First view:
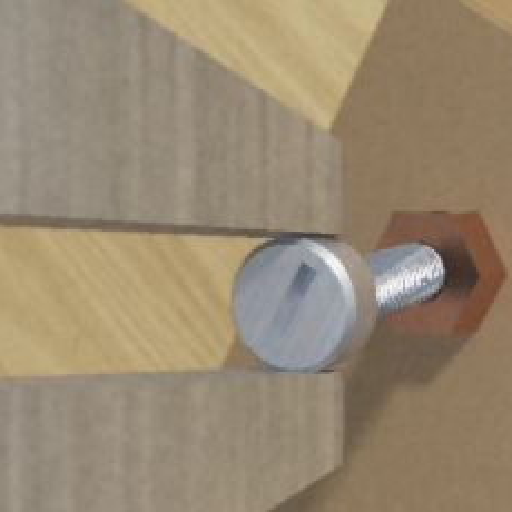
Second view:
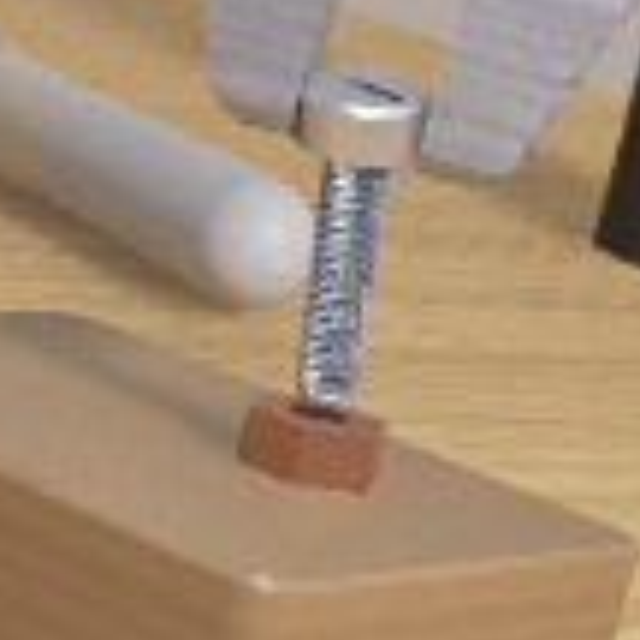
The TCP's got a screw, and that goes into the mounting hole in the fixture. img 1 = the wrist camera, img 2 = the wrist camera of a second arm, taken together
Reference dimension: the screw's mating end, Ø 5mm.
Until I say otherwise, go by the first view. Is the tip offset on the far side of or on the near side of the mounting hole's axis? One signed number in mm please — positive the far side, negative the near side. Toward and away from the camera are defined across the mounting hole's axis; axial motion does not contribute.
-1.2

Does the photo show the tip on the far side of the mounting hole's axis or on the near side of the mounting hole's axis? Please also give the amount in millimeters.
near side, 1.2 mm

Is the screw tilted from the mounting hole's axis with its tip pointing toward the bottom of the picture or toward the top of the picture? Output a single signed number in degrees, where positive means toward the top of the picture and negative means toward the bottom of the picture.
5

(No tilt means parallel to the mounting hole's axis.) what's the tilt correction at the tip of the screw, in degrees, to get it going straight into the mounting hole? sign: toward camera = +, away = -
+13°

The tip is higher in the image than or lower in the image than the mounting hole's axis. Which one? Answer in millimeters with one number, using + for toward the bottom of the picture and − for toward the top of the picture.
-0.1

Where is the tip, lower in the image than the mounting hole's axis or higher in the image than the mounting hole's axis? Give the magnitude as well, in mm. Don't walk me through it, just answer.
higher, 0.1 mm
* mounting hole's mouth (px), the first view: [420, 272]
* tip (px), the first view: [417, 271]
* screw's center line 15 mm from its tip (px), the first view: [344, 292]
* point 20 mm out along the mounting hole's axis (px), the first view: [267, 281]
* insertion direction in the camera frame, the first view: [0.53, -0.09, 0.84]
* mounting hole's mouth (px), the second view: [319, 413]
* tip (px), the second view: [325, 389]
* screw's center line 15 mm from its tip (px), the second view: [351, 204]
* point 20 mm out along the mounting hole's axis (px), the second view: [379, 156]
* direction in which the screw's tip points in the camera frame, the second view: [-0.05, 0.84, 0.54]
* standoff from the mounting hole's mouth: 2.2 mm
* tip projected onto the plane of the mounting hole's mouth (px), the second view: [318, 416]
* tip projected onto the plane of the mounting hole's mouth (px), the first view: [432, 271]
